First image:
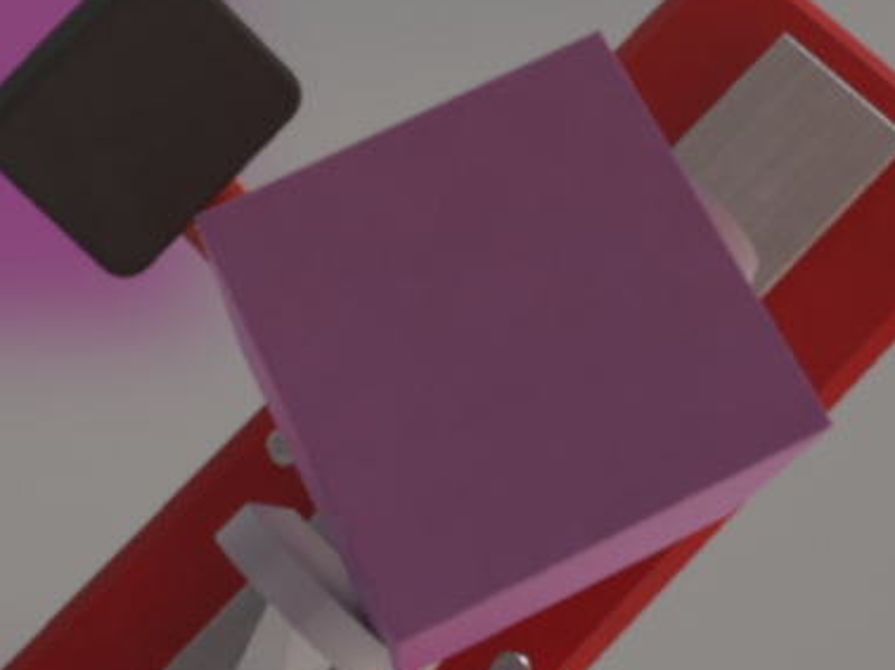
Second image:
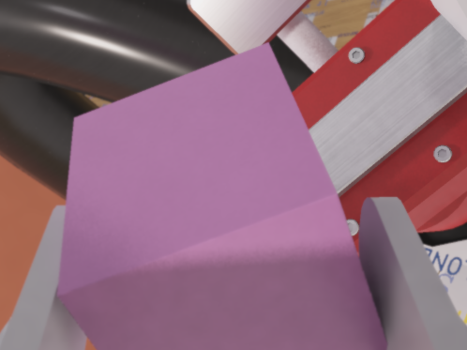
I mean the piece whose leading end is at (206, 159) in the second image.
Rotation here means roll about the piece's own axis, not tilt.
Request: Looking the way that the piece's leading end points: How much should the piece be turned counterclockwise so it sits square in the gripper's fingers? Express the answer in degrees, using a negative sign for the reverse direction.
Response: -19
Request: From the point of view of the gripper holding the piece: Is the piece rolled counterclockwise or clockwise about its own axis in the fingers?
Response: Counterclockwise
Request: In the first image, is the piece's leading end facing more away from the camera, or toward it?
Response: Toward
